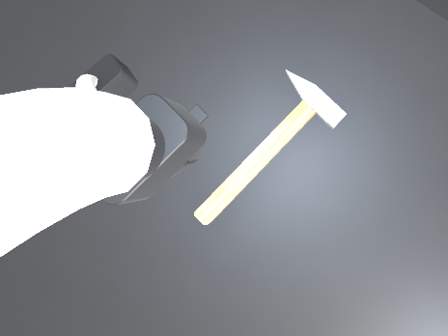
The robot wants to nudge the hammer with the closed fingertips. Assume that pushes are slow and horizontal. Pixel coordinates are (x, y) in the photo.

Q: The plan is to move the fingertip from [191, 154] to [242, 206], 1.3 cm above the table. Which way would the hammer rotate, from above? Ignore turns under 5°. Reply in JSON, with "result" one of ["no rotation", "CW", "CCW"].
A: {"result": "CCW"}
